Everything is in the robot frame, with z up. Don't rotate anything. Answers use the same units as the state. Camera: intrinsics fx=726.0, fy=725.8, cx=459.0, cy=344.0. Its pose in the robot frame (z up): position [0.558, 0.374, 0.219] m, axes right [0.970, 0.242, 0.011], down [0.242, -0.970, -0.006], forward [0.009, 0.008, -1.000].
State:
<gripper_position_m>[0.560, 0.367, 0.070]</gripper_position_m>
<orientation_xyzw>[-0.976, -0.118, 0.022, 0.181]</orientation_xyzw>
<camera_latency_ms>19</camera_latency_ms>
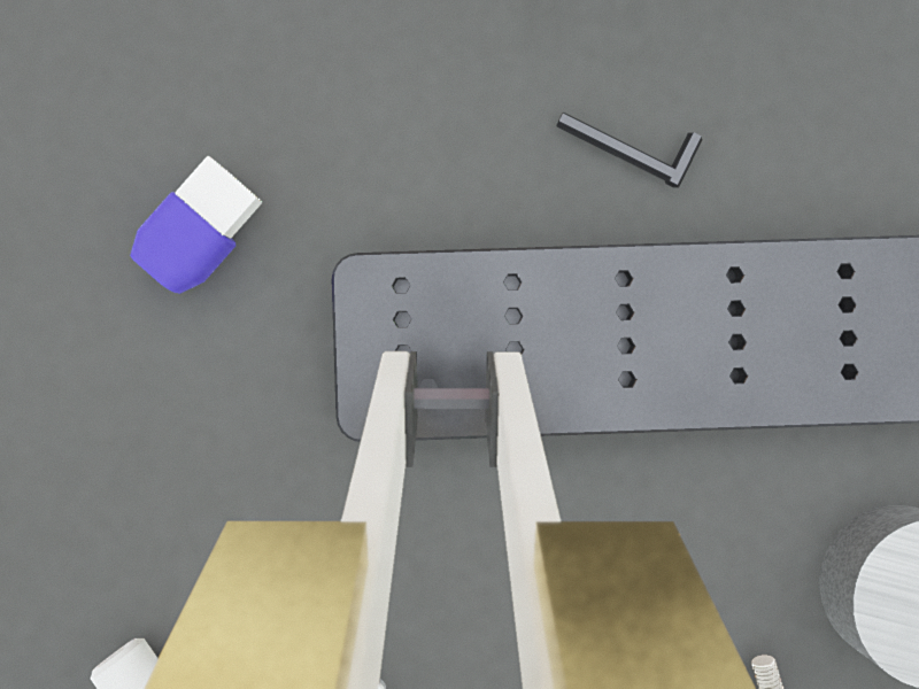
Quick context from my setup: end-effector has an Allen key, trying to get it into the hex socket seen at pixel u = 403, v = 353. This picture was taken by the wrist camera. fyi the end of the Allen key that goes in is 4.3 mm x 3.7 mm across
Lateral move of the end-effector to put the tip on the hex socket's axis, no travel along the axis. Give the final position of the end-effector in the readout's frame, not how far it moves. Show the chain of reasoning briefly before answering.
Now at [0.560, 0.367, 0.070]
Move by [-0.008, 0.006, 0.000]
x: 0.560 - 0.008 = 0.552
y: 0.367 + 0.006 = 0.373
z: 0.070 + 0.000 = 0.070
Final answer: [0.552, 0.373, 0.070]
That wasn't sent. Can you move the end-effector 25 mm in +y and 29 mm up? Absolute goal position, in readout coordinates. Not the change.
[0.560, 0.392, 0.099]
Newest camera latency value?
19 ms
